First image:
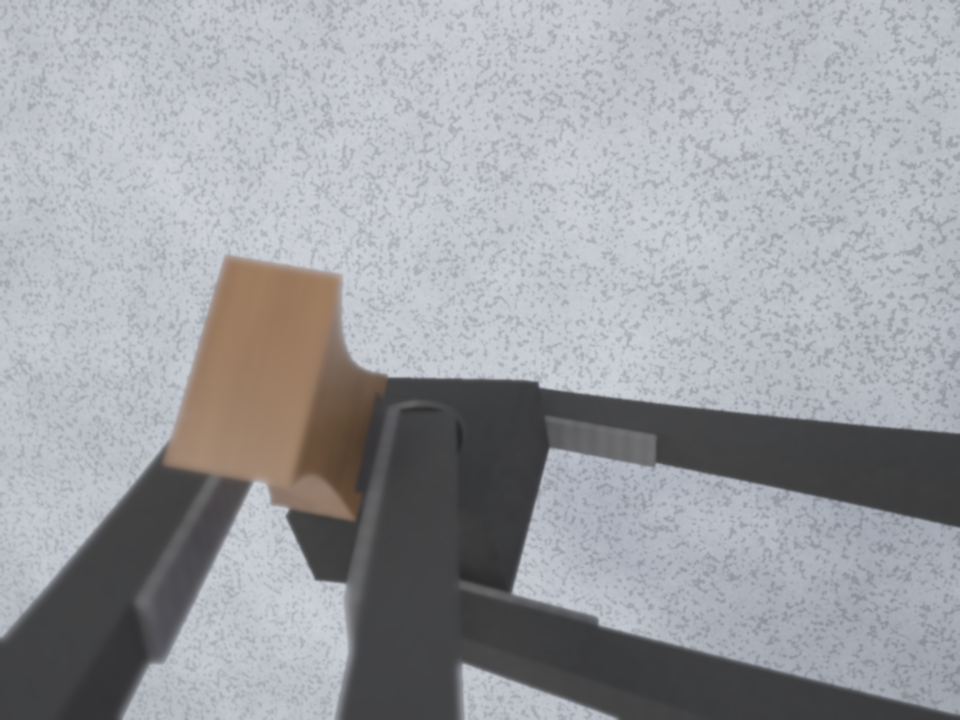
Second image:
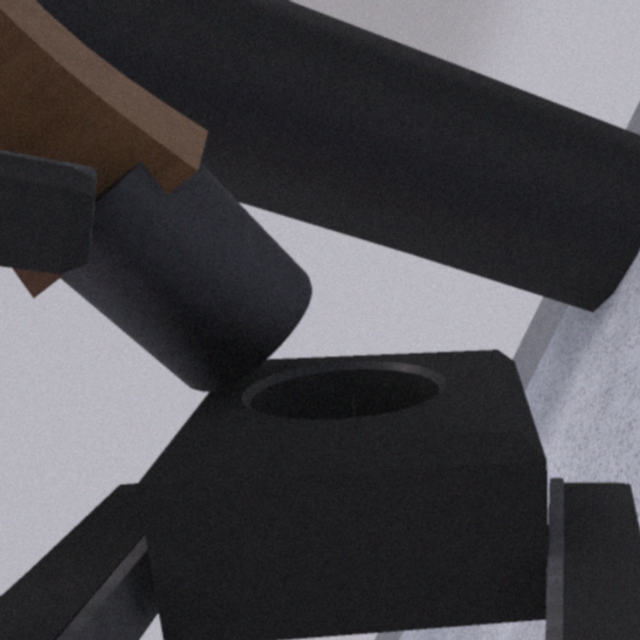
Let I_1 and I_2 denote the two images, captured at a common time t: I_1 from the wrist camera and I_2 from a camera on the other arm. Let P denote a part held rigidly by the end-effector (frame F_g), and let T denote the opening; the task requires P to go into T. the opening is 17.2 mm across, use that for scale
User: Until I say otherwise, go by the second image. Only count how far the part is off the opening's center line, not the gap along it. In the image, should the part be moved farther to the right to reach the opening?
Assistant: Yes

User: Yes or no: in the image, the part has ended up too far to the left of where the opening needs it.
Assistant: Yes

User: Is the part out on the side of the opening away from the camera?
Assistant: Yes

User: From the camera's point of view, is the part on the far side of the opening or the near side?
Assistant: The far side

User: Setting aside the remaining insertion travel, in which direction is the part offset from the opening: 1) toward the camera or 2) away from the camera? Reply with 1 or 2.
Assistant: 2

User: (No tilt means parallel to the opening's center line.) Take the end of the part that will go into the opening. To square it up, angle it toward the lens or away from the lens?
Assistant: Toward the lens

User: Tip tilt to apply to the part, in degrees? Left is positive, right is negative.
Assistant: +37°

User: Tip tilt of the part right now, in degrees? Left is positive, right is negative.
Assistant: -37°
